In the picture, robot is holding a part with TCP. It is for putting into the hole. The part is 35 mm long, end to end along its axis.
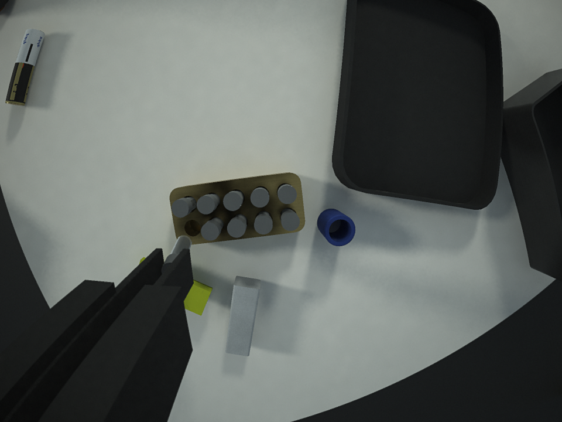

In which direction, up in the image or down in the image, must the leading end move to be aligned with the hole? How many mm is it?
up, 4 mm
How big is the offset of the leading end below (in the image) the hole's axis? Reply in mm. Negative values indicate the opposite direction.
4
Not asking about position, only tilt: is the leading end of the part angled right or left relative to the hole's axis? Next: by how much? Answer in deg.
left, 3.9°
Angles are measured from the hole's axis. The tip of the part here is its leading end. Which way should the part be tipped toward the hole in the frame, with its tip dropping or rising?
dropping
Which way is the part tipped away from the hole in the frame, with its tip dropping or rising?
rising
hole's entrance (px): (192, 228)
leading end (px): (184, 241)
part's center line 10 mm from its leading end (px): (181, 249)
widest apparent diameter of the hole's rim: 17 px
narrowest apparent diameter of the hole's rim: 16 px
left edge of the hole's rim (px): (184, 228)
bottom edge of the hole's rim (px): (193, 236)
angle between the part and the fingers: 8.5°
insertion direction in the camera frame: [-0.05, -0.16, 0.99]
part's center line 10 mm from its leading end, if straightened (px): (179, 245)
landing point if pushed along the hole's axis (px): (193, 233)
